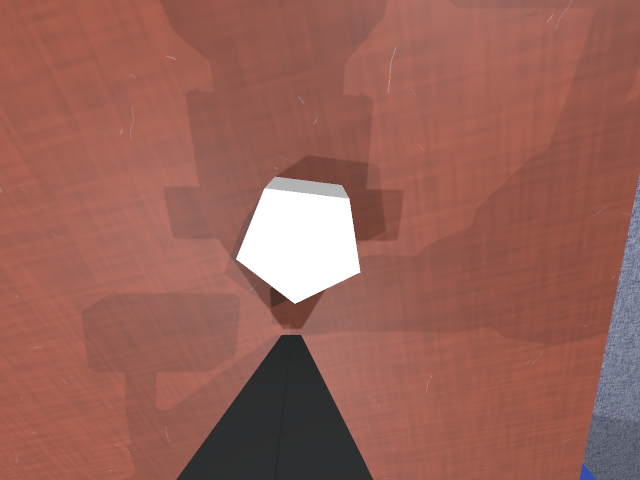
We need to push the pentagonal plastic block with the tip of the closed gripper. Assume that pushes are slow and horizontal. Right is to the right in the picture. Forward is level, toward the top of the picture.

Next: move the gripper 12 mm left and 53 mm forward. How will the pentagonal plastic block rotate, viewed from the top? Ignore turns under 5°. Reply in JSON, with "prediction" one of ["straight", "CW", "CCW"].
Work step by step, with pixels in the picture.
The push goes from (291, 339) to (258, 243).
In the picture, it goes mostly up.
The center of mass is at (302, 234). Projected to the push's height, it's at (303, 229).
The push's line passes left of the center of mass.
Pushing up, left of the center of mass, turns it clockwise.
Answer: {"prediction": "CW"}

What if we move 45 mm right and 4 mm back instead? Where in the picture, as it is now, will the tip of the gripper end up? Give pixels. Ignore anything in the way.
(379, 344)
